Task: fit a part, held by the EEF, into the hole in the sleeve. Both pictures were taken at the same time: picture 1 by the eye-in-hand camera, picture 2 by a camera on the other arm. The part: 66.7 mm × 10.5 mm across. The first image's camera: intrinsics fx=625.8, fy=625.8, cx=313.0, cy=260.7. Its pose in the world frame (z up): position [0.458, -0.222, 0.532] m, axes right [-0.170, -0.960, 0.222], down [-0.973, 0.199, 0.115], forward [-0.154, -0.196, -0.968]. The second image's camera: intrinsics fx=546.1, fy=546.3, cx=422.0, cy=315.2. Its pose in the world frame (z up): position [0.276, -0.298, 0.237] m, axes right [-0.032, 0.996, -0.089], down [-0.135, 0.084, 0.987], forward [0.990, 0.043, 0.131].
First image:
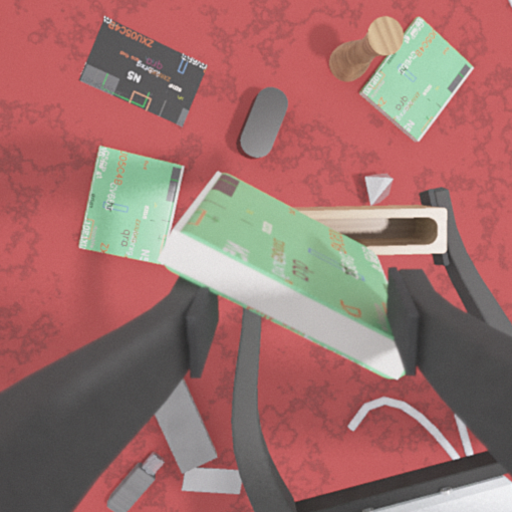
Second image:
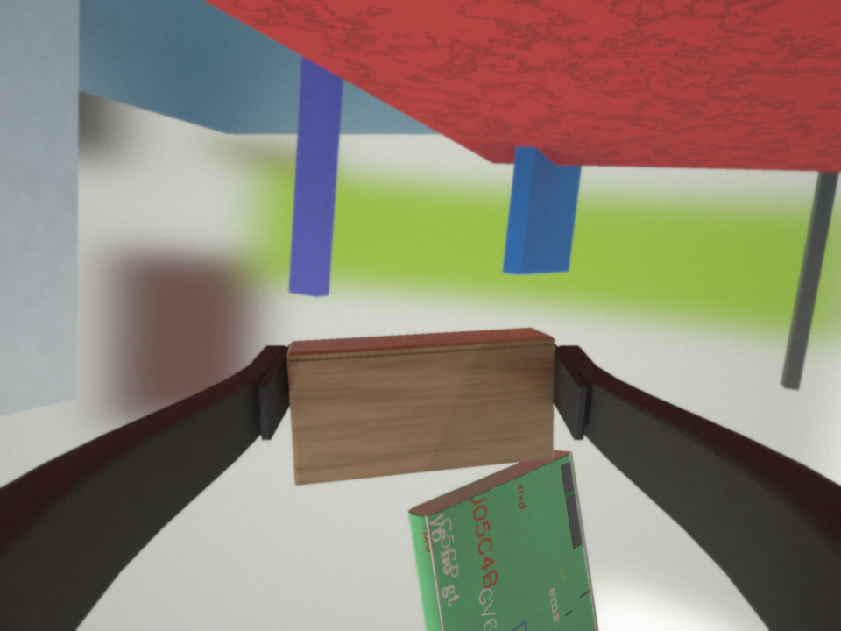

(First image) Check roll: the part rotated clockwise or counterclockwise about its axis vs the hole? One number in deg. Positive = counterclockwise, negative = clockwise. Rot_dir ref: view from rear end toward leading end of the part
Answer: -29
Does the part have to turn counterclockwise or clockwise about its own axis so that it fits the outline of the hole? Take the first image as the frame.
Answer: counterclockwise
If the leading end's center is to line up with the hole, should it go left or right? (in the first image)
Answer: right
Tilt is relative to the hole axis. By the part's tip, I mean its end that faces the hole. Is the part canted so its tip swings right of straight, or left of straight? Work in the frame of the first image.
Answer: Right
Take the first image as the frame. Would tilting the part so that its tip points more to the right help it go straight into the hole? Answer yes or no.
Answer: no
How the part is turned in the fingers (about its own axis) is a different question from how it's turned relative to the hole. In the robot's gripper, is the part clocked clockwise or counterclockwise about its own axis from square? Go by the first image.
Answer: clockwise
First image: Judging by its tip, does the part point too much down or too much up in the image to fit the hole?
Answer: up
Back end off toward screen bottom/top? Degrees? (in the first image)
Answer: Toward screen bottom, 10°
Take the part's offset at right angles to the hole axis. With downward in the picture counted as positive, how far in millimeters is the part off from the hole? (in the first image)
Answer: -3.9 mm
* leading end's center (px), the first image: (294, 225)
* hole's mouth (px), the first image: (353, 232)
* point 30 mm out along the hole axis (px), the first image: (369, 239)
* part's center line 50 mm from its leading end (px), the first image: (293, 267)
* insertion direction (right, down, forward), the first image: [-0.11, -0.12, 0.99]
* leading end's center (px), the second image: (497, 478)
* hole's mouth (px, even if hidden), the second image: (424, 459)
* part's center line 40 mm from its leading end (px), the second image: (516, 606)
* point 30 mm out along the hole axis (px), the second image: (426, 553)
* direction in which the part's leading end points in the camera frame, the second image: [-0.15, -0.99, 0.01]
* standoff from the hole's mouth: 10.7 mm
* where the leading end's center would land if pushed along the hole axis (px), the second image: (496, 446)
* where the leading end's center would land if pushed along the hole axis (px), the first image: (292, 223)
